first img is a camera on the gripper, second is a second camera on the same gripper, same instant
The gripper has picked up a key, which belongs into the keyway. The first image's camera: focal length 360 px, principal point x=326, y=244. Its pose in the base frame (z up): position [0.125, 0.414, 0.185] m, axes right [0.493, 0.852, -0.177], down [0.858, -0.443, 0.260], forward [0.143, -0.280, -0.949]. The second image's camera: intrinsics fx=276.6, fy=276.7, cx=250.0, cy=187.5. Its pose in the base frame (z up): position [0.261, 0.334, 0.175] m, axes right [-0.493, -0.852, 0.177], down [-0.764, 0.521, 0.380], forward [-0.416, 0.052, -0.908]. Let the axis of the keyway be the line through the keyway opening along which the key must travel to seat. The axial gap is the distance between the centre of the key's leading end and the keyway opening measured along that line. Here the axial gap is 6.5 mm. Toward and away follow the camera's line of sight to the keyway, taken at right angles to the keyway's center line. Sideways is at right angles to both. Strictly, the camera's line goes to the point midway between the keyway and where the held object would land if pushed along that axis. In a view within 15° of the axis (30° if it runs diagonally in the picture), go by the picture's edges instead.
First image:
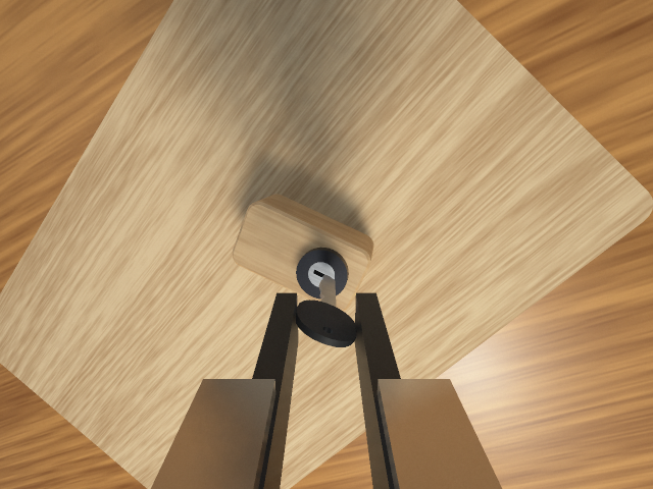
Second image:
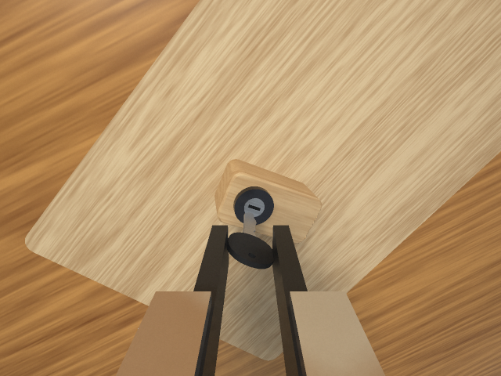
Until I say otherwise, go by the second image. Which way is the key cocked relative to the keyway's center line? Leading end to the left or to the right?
Right
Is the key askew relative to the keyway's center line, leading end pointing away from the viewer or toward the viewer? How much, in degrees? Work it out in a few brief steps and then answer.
Leading end at x=250, y=214
50 mm back along its center line: x=250, y=254
If it were straight, that would be at x=267, y=258
The difference has a component of 9.2 px toward the viewer
At about 1.54 px/mm, that's 9.2 / 1.54 = 6.0 mm
Its back end leans asin(6.0 / 50) = 7° that way, so its leading end points away from the viewer
So: 7 degrees away
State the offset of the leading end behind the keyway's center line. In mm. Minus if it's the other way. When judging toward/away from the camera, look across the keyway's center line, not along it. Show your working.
The second image: leading end at x=250, y=214, keyway at x=254, y=207
The first image: leading end at x=326, y=276, keyway at x=321, y=274
Let g be the gap along the axis, d the offset away from the second image's camera, and s the offset to the right in the second image
s ≈ -4.1 mm
In the second image it looks 3.2 mm out along the axis: 0.48 g + 0.88 d + 0.02 s = 3.2
In the first image it looks -0.4 mm out along the axis: 0.39 g - 0.63 d + 0.68 s = -0.4
Solving: g = 6.5 mm, d = 0.2 mm
So: 0.2
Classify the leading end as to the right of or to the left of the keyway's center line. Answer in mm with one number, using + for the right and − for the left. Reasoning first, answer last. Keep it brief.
Leading end at x=250, y=214, keyway at x=254, y=207
Gap along the axis ≈ 6.5 mm
Pushed straight in, it lands at x=249, y=210
Its miss has a component of 5.8 px to the left
Scale that way ≈ 1.4 px/mm
Offset = 5.8 / 1.4 = 4.1 mm
So: -4.1
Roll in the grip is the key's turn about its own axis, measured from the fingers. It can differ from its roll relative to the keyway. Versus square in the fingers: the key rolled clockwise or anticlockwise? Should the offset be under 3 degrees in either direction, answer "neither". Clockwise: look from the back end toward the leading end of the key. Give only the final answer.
Clockwise
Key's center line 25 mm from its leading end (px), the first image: x=326, y=298
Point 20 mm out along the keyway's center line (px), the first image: x=313, y=288
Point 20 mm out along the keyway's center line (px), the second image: x=260, y=221
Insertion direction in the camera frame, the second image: [-0.18, -0.38, 0.91]
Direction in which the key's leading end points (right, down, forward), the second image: [0.00, -0.33, 0.95]
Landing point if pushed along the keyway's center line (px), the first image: x=328, y=272
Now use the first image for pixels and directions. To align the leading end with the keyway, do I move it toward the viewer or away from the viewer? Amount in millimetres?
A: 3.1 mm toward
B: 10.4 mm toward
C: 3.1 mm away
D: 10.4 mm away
C
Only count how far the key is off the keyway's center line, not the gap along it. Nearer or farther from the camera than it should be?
nearer
